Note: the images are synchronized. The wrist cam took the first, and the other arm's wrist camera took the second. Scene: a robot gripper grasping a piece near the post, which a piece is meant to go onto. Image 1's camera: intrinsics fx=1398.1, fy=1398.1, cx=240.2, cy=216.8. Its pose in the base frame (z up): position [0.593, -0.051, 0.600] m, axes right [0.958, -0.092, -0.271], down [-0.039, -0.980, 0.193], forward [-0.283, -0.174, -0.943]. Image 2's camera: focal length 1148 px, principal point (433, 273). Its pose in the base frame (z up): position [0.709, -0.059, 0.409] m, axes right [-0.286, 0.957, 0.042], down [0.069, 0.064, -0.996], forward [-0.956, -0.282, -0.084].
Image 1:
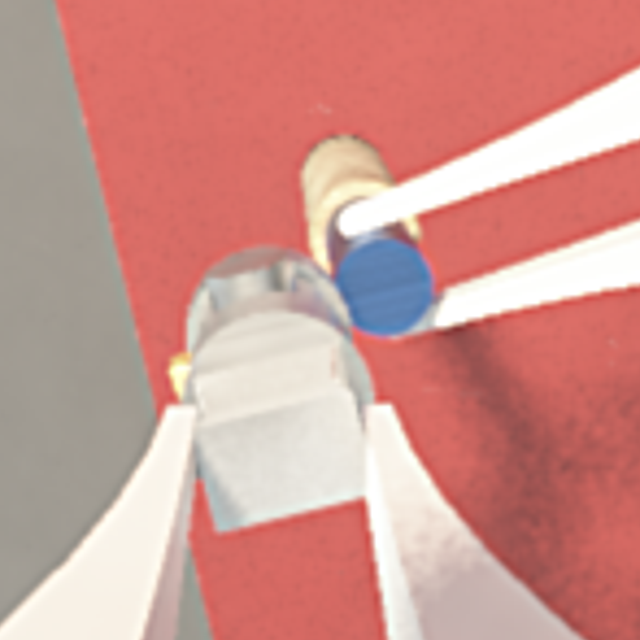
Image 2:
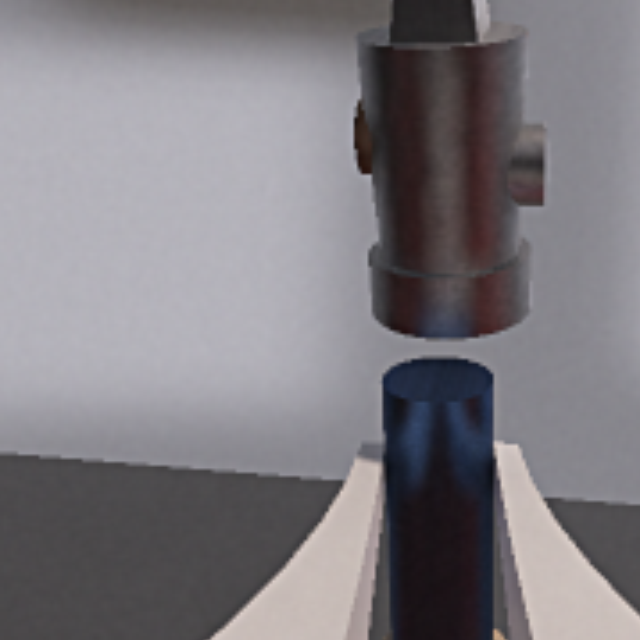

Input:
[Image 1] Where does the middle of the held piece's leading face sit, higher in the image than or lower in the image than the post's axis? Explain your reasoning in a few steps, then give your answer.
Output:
Leading end at (267, 323), post at (383, 288)
Gap along the axis ≈ 3.6 mm
Pushed straight on, it lands at (267, 317)
Its miss has a component of 30.1 px down in the image
Scale that way ≈ 5.93 px/mm
Offset = 30.1 / 5.93 = 5.1 mm
Answer: lower
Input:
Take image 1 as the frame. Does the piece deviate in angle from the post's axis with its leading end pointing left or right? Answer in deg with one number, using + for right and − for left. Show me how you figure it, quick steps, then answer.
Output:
Leading end at (267, 323)
50 mm back along its center line: (279, 420)
If it were straight, that would be at (265, 416)
The difference has a component of 13.8 px right
At about 7.86 px/mm, that's 13.8 / 7.86 = 1.8 mm
Its rear end leans asin(1.8 / 50) = 2° that way, so its leading end points left
Answer: -2
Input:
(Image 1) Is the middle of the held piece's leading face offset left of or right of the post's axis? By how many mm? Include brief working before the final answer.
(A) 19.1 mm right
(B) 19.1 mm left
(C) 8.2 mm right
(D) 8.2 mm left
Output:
Leading end at (267, 323), post at (383, 288)
Gap along the axis ≈ 3.6 mm
Pushed straight on, it lands at (267, 317)
Its miss has a component of 116.0 px left
Scale that way ≈ 6.08 px/mm
Offset = 116.0 / 6.08 = 19.1 mm
Answer: B
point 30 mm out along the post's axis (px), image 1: (399, 333)
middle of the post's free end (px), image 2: (437, 378)
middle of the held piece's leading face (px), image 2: (452, 308)
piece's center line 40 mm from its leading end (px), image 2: (442, 60)
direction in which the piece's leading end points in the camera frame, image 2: [0.04, 0.94, 0.35]
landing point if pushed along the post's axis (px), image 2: (452, 328)
